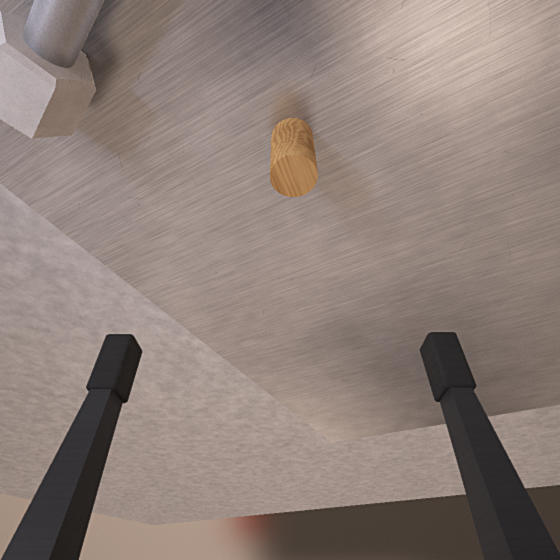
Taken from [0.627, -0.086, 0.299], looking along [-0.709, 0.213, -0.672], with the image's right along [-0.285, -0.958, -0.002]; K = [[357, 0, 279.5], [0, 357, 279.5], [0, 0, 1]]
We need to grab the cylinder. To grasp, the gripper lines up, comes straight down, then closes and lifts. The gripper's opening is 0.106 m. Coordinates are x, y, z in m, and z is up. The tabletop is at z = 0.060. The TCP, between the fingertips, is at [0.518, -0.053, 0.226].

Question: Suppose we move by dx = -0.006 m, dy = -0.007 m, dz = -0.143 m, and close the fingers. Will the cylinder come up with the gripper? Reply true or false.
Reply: true

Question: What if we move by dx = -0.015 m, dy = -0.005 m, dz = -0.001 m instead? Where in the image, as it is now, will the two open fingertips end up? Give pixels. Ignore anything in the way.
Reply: [172, 357] and [435, 356]

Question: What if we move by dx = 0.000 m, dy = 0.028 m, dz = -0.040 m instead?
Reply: [109, 278] and [336, 276]
